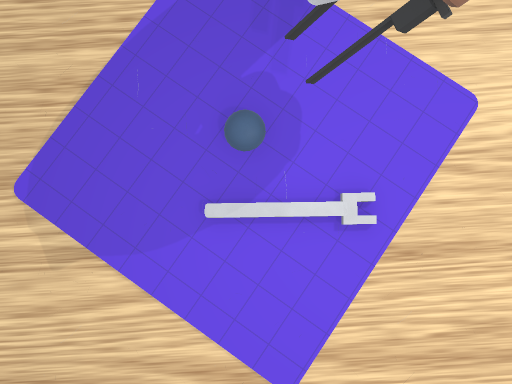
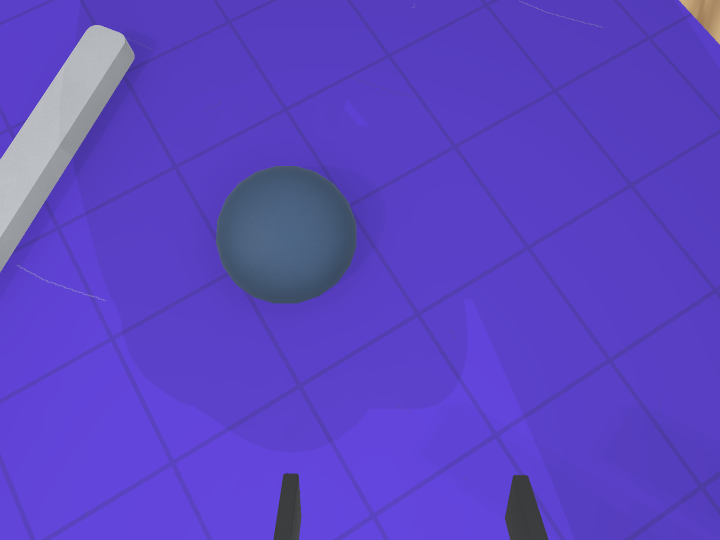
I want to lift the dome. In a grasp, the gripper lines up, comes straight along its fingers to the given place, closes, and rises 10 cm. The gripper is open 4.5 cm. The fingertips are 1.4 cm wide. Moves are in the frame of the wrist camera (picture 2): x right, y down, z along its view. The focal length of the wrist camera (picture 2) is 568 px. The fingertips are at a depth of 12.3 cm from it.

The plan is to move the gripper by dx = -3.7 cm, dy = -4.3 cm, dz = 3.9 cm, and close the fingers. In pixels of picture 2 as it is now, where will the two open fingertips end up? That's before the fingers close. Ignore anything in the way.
(184, 288) and (341, 289)

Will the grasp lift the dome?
No.
